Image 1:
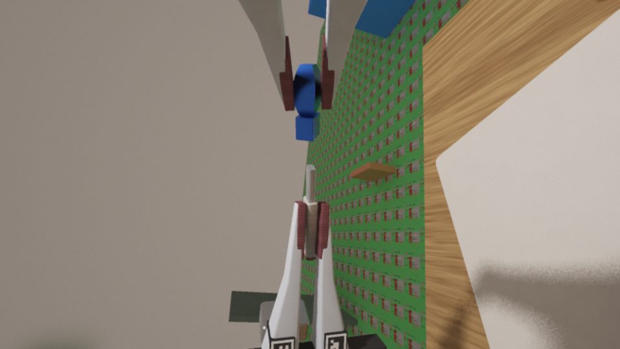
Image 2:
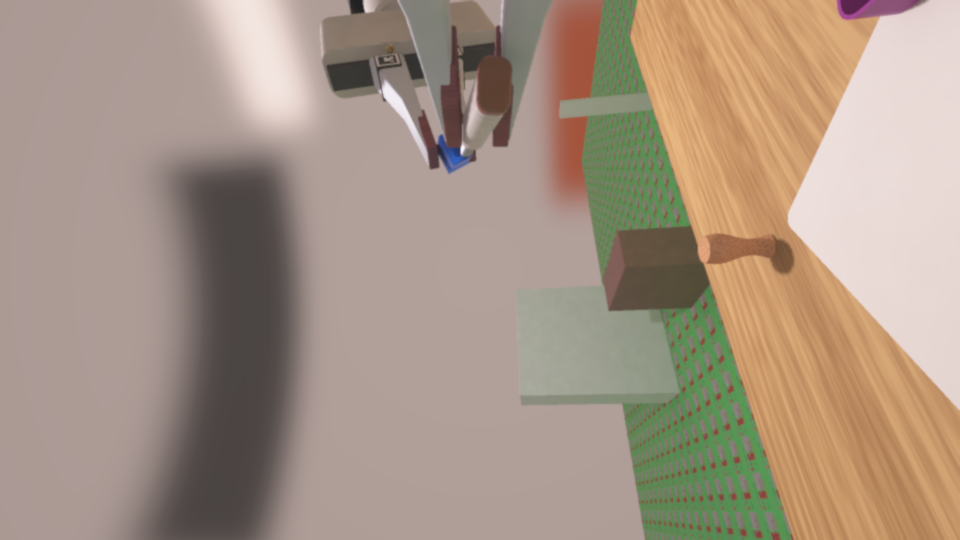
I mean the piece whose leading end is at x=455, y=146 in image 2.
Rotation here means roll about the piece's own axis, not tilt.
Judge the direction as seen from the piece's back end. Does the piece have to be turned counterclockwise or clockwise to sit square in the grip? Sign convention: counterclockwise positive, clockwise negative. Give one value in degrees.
17
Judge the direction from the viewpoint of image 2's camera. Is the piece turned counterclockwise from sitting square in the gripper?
Yes
